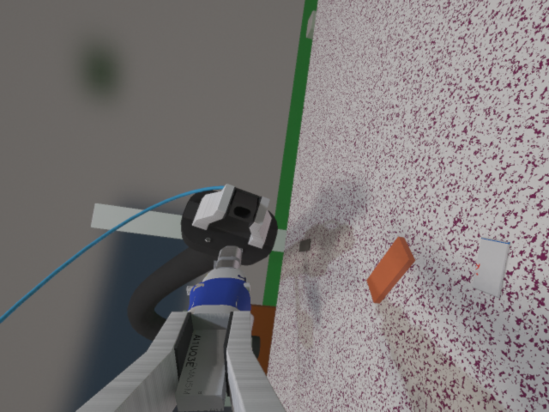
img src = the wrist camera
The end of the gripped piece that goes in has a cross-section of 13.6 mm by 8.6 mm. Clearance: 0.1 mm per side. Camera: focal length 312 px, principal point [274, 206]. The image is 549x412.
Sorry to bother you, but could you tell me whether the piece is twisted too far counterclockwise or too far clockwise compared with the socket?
Counterclockwise
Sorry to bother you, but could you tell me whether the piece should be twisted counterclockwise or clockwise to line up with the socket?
Clockwise
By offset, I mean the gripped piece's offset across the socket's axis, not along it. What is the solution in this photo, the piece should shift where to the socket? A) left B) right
B
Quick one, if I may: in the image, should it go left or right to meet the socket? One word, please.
right
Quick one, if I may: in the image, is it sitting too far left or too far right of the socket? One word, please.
left
